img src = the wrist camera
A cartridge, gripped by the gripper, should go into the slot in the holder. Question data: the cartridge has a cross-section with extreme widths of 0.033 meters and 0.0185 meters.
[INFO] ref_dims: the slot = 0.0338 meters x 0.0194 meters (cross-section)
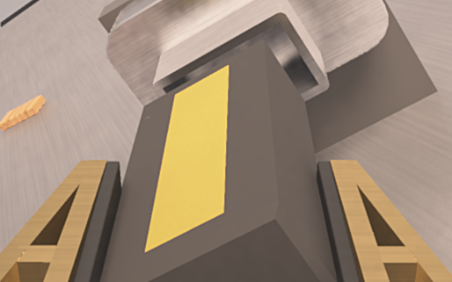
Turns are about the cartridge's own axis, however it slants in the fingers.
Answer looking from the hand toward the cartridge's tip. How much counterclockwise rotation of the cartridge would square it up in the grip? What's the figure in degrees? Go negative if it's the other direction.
-31.9

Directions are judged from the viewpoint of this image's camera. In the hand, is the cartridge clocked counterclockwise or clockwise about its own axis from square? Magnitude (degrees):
Counterclockwise, 31.9°

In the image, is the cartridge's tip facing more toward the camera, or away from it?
Away

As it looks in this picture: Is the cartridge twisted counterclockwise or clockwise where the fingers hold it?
Counterclockwise
